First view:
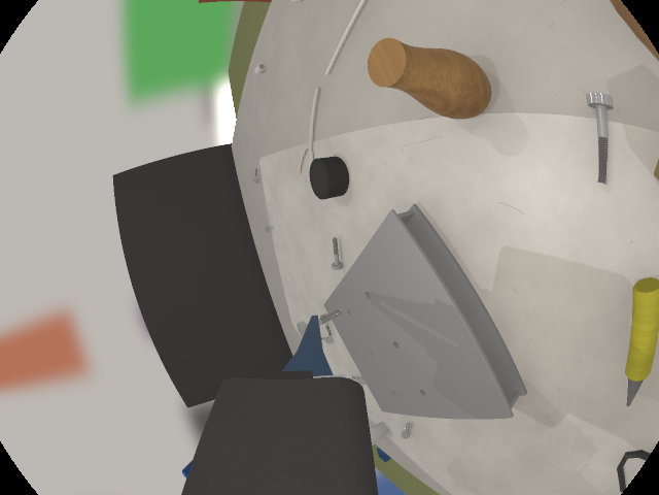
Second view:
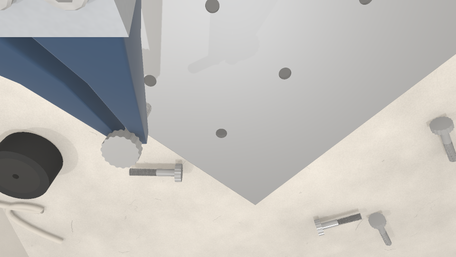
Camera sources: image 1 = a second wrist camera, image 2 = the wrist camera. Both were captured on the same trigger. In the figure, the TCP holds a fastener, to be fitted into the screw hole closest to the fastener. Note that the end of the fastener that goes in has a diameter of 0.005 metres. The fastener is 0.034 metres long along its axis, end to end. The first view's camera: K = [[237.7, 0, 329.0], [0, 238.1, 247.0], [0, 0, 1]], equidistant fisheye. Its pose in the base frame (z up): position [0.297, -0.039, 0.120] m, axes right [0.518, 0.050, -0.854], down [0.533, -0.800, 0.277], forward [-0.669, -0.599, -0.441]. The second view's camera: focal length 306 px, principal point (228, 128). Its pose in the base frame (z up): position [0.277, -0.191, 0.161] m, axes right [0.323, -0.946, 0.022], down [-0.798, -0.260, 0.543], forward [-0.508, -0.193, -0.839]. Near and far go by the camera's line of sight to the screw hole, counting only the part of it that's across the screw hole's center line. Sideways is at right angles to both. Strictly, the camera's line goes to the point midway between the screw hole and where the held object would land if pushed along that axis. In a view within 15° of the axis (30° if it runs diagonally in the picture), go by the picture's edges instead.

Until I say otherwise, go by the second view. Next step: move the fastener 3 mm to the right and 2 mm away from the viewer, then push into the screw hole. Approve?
Not yet. That move goes the wrong way. Tilt the fastener's back end 3° to the right and 3° away from the viewer, pivoting on its tip. Move the fastener 3 mm to the left and 2 mm away from the viewer. Then push it straight in.

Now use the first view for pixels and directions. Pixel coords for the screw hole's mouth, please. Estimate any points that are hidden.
(367, 295)

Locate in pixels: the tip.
(339, 311)

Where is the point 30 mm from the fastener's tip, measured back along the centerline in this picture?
(305, 328)

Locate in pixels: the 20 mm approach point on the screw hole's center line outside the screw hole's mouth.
(346, 304)

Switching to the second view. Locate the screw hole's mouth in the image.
(150, 80)

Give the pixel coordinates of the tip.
(145, 107)

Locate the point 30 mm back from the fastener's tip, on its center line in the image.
(123, 146)

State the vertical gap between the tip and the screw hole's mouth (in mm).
27 mm

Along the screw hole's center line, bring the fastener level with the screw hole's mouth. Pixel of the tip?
(157, 80)

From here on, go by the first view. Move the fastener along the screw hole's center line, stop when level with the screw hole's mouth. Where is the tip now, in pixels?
(367, 298)

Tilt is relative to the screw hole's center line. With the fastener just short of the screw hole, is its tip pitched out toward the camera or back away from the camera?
Back away from the camera

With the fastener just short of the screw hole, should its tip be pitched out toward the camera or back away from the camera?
Out toward the camera

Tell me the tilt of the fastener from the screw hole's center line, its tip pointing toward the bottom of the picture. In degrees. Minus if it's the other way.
-2

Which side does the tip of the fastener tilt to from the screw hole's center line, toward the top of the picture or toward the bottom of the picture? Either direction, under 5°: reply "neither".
neither
